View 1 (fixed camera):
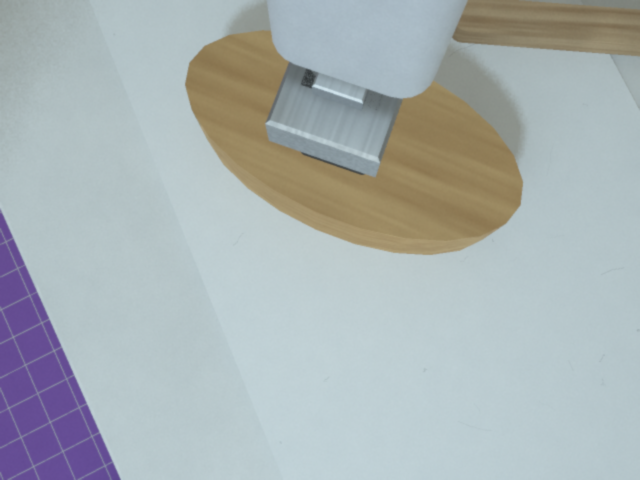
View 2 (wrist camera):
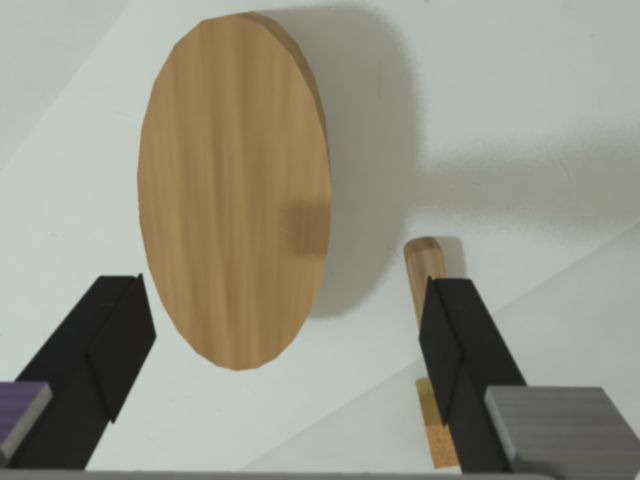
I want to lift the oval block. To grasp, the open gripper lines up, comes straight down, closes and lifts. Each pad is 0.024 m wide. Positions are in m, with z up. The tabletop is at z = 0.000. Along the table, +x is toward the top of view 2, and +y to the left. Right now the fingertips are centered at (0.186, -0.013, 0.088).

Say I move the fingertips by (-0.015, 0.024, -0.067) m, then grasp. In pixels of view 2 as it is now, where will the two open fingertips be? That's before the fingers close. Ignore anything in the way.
(155, 239) and (335, 241)

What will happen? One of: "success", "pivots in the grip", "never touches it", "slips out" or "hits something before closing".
success

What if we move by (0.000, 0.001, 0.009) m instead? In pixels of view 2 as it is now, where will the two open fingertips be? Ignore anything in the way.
(135, 326) and (425, 328)

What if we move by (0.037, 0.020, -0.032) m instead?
(101, 151) and (354, 153)

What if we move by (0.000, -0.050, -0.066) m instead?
(320, 210) and (509, 212)

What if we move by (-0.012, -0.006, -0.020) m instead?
(193, 299) and (425, 301)
